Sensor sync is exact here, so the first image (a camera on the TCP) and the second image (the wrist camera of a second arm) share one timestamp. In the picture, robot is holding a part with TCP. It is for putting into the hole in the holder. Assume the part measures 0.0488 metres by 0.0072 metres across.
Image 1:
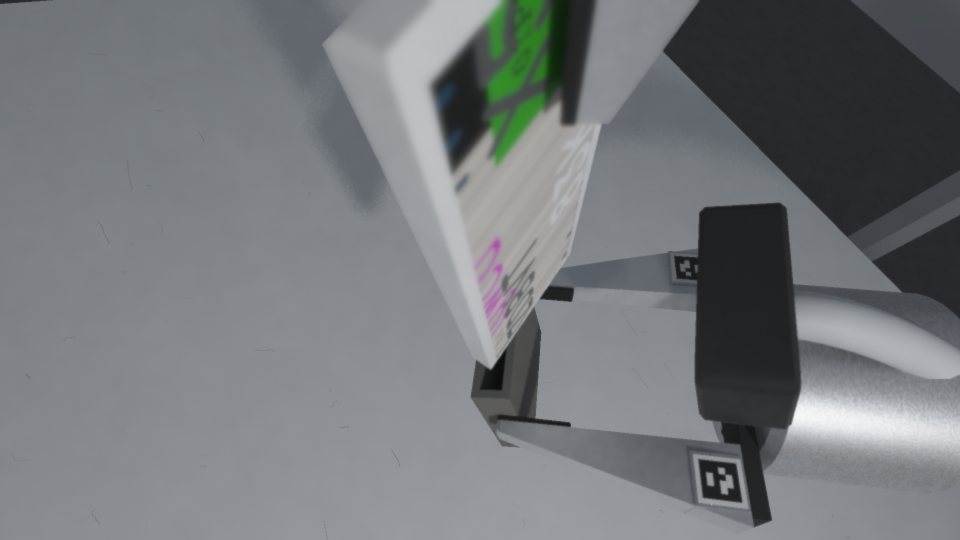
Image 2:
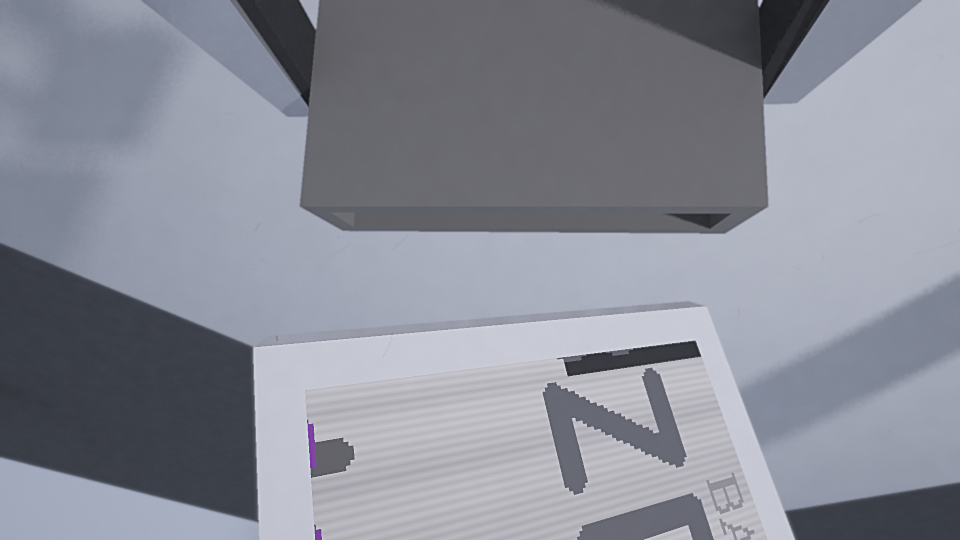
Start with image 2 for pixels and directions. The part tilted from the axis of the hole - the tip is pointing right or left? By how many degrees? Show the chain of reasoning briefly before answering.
Tip at [508, 322]
10 mm back along its center line: [530, 419]
If it were straight, that would be at [506, 420]
The difference has a component of 24.4 px right
At about 10.02 px/mm, that's 24.4 / 10.02 = 2.4 mm
Its back end leans asin(2.4 / 10) = 14° that way, so its tip points left
=> left, 14 deg

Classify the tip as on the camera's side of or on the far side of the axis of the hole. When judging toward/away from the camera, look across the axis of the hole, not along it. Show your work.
Image 2: tip at [508, 322], hole at [521, 220]
Image 1: tip at [522, 305], hole at [498, 326]
Let g be the gap along the axis, d the offset away from image 2's camera, and s the offset to the right in image 2
s ≈ -1.2 mm
In image 2 it looks 10.7 mm out along the axis: 0.97 g + 0.25 d = 10.7
In image 1 it looks 10.5 mm across the axis (right is positive): -0.87 d - 0.49 s = 10.5
Solving: g = 14.0 mm, d = -11.4 mm
=> camera's side

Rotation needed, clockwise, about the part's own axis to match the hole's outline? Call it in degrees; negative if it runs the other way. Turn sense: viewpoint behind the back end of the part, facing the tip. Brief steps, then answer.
Across its tip, its midline runs from [268, 344] to [674, 307]
Matched to the hole, that would run from [300, 370] to [730, 271]
So it's rolled about 30° clockwise
=> -30

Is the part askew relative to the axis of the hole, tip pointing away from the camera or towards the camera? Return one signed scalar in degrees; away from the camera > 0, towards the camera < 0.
+12

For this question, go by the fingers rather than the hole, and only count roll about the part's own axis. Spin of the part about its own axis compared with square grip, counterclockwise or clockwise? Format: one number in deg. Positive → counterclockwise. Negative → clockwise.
-30
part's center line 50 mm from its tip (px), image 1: [523, 246]
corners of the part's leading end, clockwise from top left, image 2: [268, 336], [688, 301], [661, 314], [268, 351]
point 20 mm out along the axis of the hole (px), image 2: [517, 375]
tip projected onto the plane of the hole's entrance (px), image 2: [512, 195]
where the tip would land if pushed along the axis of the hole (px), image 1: [529, 325]

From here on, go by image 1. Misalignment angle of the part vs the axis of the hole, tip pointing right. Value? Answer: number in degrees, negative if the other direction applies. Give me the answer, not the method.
-4
